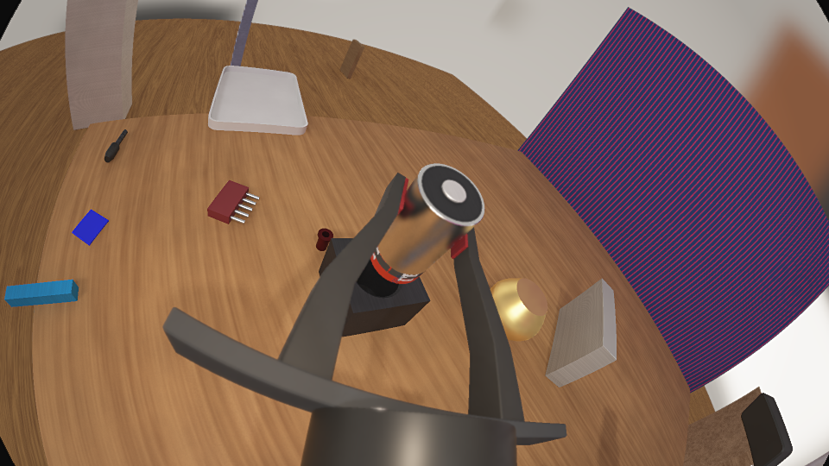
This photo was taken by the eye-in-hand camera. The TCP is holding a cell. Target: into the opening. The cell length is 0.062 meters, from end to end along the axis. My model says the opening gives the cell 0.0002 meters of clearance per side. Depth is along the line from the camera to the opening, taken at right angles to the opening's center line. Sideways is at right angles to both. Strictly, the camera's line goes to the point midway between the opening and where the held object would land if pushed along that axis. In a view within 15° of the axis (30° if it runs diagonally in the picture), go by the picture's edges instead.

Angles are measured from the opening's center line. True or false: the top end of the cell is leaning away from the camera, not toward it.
False
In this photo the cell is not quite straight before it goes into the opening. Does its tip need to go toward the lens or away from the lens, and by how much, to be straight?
Toward the lens, 10°
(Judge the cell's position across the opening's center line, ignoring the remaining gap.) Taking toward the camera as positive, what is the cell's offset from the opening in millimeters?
12 mm
